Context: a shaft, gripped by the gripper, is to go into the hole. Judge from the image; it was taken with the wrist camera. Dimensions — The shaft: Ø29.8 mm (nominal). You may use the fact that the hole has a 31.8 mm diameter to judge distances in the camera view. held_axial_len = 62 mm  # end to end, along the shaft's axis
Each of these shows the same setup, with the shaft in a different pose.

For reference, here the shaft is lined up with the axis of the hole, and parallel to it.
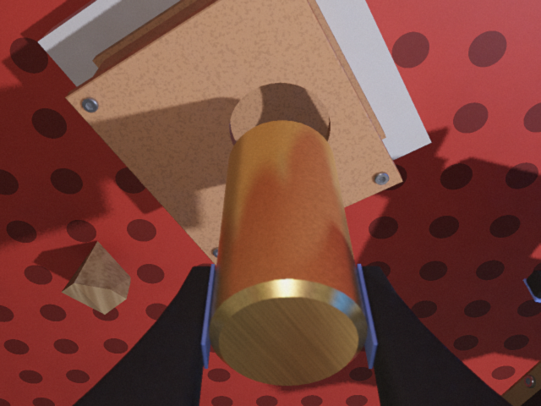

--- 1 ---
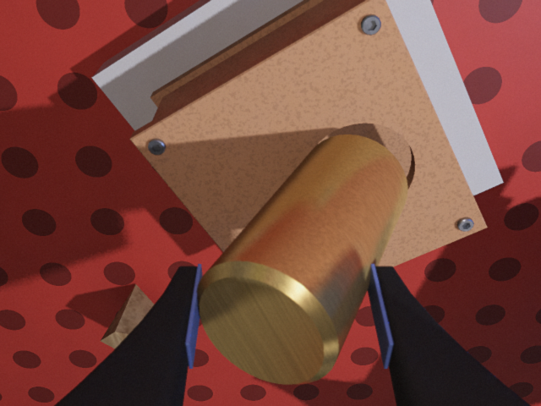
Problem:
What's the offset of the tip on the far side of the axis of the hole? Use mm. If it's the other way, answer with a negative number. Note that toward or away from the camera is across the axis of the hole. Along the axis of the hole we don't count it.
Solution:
-1.4
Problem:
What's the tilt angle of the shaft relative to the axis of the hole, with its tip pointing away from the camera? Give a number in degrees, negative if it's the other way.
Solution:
9.7
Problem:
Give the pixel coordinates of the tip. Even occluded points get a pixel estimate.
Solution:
[355, 181]
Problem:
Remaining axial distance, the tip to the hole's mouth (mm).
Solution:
5.6 mm

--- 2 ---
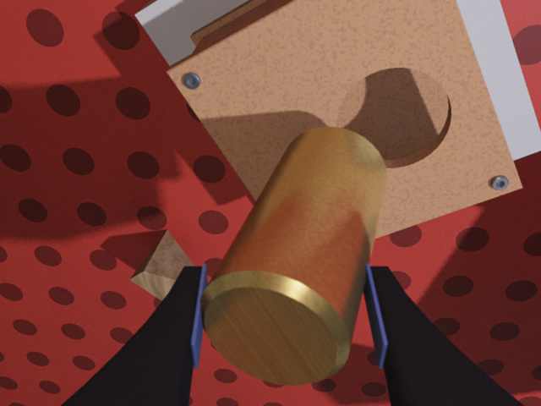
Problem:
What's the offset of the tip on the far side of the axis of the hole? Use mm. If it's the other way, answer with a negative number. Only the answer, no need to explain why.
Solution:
7.5
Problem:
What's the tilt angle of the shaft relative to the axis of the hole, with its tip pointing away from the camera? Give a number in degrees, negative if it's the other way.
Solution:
3.3
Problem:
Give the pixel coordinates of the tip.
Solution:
[334, 171]
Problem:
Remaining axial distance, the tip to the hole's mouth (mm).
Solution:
11.8 mm

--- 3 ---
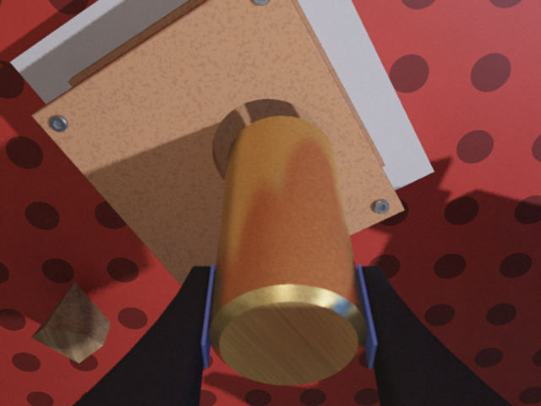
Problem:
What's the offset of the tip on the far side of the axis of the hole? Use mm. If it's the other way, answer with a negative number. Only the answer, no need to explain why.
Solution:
0.8
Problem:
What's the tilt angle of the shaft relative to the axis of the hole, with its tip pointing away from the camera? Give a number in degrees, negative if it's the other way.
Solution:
-7.8
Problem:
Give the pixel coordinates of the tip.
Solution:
[280, 159]
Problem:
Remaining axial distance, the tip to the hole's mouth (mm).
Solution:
3.1 mm

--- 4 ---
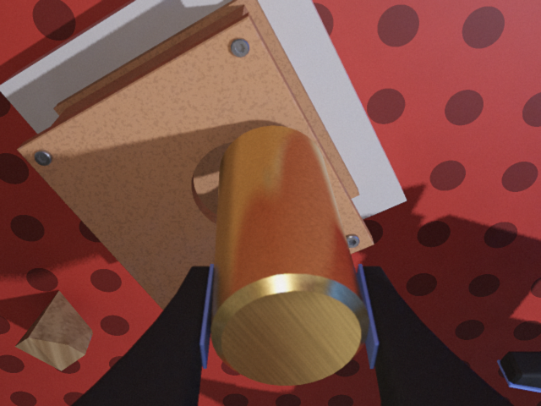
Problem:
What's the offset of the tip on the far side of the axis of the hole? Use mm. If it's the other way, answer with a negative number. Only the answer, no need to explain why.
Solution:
-8.4
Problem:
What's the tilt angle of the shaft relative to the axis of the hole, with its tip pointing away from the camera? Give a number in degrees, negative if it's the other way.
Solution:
-1.1
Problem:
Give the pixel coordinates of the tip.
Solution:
[271, 170]
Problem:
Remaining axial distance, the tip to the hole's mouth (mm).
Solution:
3.0 mm

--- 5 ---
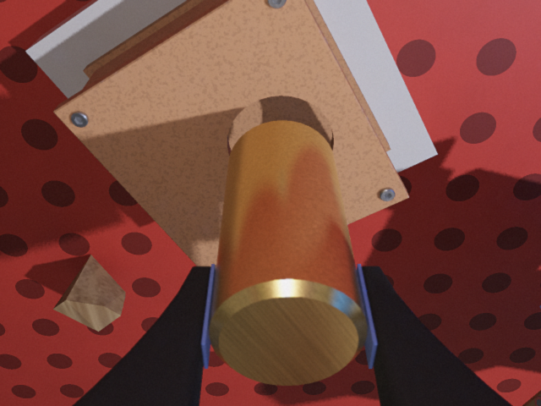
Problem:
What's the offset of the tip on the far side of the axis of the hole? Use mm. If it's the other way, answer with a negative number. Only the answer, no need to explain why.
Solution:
0.5
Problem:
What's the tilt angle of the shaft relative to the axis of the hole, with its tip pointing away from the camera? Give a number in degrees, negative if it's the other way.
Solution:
0.0
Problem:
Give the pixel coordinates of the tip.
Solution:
[281, 164]
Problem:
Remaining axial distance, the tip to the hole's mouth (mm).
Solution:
9.9 mm

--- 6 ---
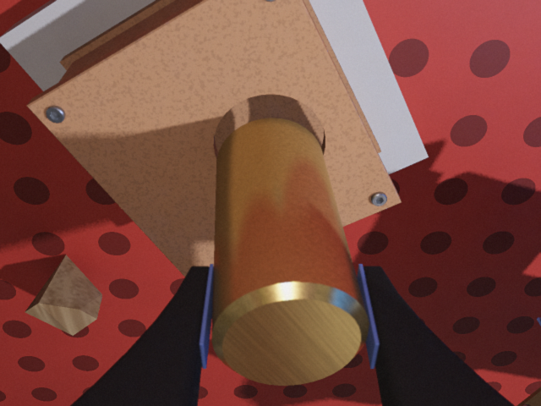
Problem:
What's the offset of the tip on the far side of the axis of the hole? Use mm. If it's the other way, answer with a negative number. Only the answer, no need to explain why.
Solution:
3.1
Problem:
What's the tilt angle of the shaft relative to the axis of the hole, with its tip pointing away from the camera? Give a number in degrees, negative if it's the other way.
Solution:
-0.8
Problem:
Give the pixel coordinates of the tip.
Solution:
[269, 161]
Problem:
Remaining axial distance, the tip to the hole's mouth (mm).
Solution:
3.4 mm

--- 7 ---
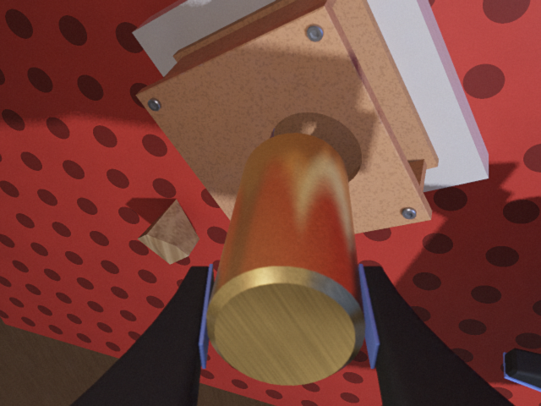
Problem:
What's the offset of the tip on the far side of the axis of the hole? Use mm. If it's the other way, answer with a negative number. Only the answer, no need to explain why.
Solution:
-9.4
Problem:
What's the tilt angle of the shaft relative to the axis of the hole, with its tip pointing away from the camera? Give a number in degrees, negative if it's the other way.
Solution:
16.0
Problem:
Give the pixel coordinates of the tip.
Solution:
[295, 178]
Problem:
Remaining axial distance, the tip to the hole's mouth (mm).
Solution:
25.1 mm
